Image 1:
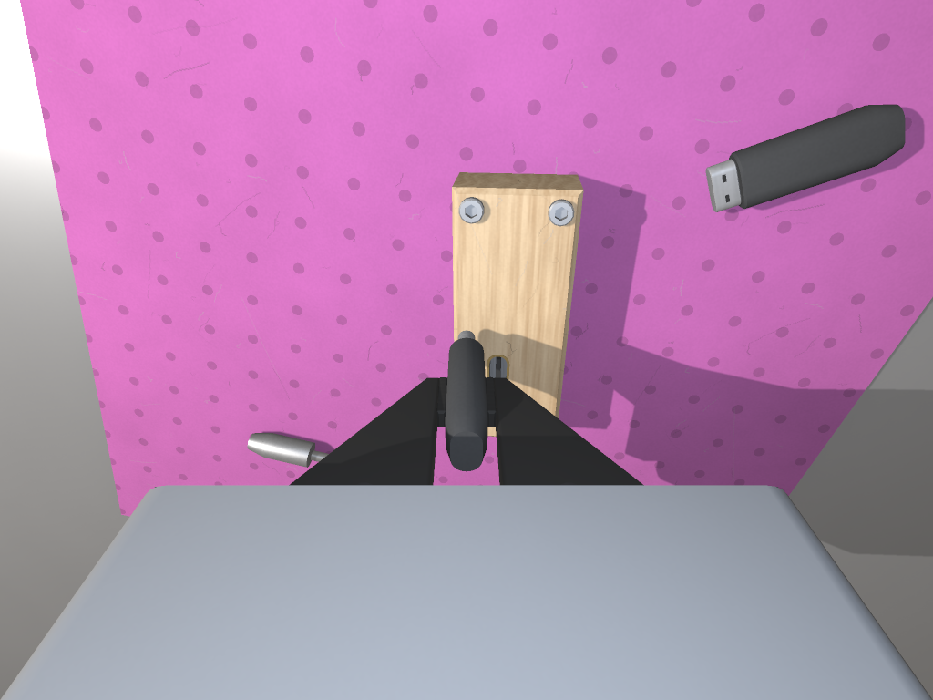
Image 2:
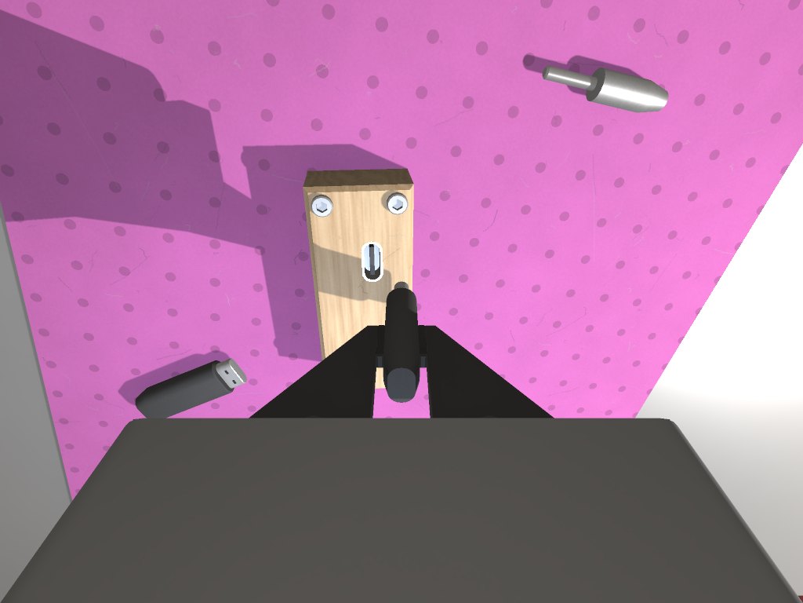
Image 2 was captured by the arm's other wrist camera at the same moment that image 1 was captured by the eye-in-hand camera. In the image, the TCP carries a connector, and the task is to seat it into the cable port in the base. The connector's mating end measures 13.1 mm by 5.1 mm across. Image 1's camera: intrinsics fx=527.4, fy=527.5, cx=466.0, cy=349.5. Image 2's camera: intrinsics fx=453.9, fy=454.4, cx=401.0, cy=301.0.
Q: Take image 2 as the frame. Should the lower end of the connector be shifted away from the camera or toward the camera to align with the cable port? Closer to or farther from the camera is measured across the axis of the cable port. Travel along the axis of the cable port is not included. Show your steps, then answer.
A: Image 2: tip at (401, 297), cable port at (372, 262)
Image 1: tip at (466, 349), cable port at (497, 375)
Let g be the gap along the axis, d the offset away from image 2's camera, and s the offset to the right in image 2
s ≈ 8.1 mm
In image 2 it looks 13.2 mm out along the axis: 0.43 g + 0.9 d - 0.05 s = 13.2
In image 1 it looks -6.8 mm out along the axis: 0.54 g - 0.83 d + 0.13 s = -6.8
Solving: g = 5.0 mm, d = 12.7 mm
Answer: toward
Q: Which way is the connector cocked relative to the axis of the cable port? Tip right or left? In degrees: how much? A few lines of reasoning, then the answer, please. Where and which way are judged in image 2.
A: Tip at (401, 297)
30 mm back along its center line: (401, 349)
If it were straight, that would be at (411, 349)
The difference has a component of 9.9 px left
At about 3.45 px/mm, that's 9.9 / 3.45 = 2.9 mm
Its back end leans asin(2.9 / 30) = 6° that way, so its tip points right
Answer: 6 degrees right
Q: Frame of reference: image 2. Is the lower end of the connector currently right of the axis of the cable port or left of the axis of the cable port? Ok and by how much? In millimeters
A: 8.1 mm right
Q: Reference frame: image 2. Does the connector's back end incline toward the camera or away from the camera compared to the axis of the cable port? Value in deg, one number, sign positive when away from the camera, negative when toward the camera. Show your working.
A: If it were straight, the connector would be seen about 31° from end-on
It's seen about 30° from end-on
Its back end leans 31 - 30 = 1° toward the camera, so its tip points away from the camera
Answer: -1
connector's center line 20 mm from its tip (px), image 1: (466, 387)
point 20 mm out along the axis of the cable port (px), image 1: (494, 412)
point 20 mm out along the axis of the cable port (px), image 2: (375, 290)
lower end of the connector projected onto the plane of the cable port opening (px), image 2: (400, 290)
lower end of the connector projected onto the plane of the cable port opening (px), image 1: (468, 341)
